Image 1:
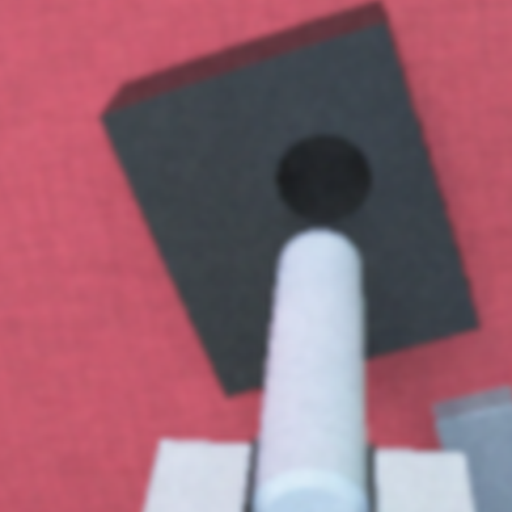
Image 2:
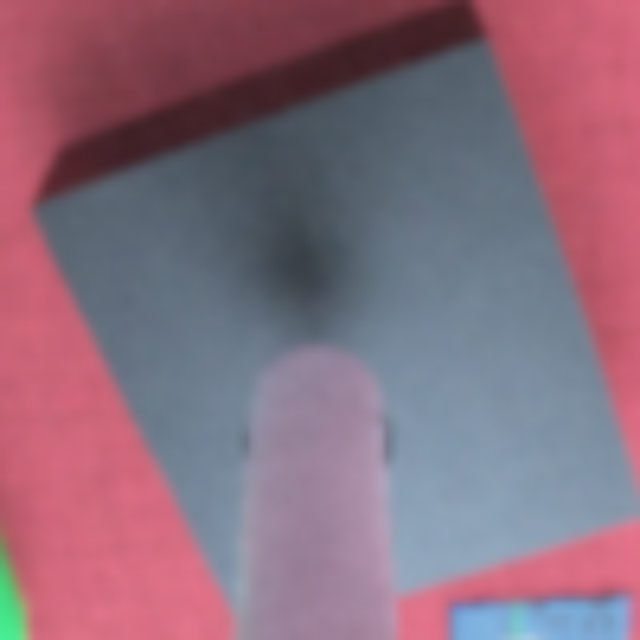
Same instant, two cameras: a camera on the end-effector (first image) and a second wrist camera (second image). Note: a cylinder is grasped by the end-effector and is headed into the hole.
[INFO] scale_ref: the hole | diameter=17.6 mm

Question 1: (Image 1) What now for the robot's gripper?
Move the cylinder 12.2 mm nearer to the camera. Then guide it straight in.
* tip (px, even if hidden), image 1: (320, 264)
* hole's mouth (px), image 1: (323, 179)
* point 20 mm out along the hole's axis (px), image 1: (321, 224)
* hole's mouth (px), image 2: (318, 444)
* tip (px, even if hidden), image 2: (316, 396)
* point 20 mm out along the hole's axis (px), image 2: (317, 537)
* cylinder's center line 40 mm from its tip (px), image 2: (315, 616)
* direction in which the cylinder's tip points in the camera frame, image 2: [0.00, -0.47, 0.88]
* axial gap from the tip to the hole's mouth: 10.4 mm
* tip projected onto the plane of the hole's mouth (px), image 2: (316, 353)
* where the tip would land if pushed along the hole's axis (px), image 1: (321, 239)
